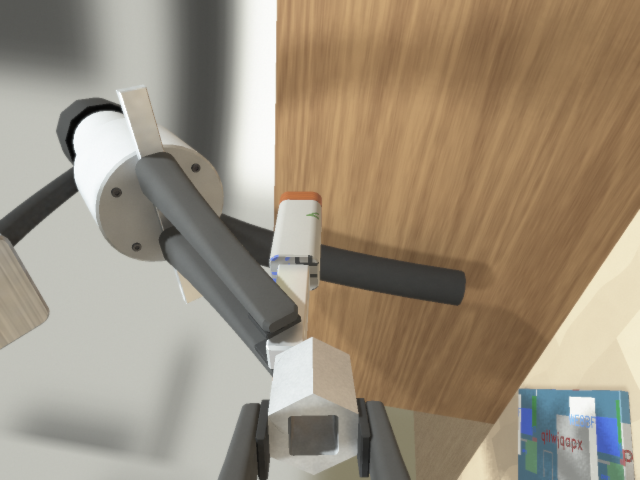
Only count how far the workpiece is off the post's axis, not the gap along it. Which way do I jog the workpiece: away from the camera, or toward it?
away
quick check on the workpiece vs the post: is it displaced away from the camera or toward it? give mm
toward the camera, 3.9 mm
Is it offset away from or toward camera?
Toward
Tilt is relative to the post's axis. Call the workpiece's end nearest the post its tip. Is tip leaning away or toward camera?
away
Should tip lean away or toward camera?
toward
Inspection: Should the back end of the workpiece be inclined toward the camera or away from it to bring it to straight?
The back end should be inclined 20° away from the camera.
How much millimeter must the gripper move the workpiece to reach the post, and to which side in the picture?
9.2 mm to the left
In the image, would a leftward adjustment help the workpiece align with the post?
Yes
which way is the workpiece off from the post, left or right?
right
